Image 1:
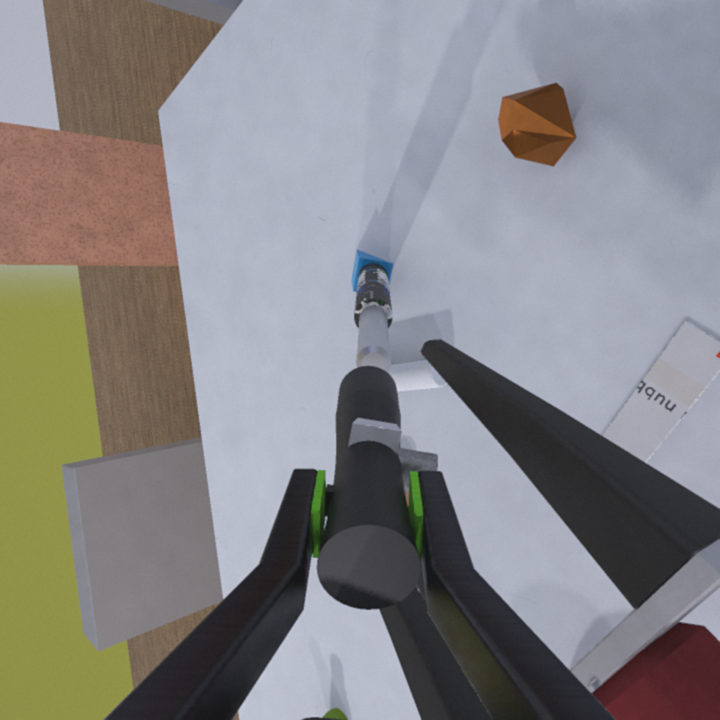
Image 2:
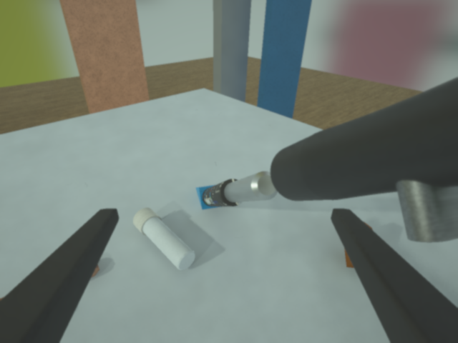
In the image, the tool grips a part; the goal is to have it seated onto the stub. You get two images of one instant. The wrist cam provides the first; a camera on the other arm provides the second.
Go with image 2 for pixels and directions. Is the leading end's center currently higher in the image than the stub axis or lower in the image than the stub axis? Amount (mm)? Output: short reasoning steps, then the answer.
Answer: Leading end at [295, 173], stub at [266, 185]
Gap along the axis ≈ 26.2 mm
Pushed straight on, it lands at [266, 180]
Its miss has a component of 4.3 px toward the top of the picture
Scale that way ≈ 2.36 px/mm
Offset = 4.3 / 2.36 = 1.8 mm
Final answer: 1.8 mm higher
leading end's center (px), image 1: [368, 392]
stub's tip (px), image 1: [373, 364]
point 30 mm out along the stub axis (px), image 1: [373, 399]
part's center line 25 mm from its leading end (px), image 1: [368, 429]
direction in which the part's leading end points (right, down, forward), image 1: [0.01, -0.34, 0.94]
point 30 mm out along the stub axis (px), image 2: [301, 177]
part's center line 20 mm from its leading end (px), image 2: [333, 164]
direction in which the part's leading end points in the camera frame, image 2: [-0.23, 0.14, 0.96]
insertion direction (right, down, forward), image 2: [-0.21, 0.14, 0.97]
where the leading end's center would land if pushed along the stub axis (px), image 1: [368, 362]
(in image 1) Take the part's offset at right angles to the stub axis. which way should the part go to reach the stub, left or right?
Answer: right
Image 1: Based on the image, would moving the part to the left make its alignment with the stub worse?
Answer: Yes
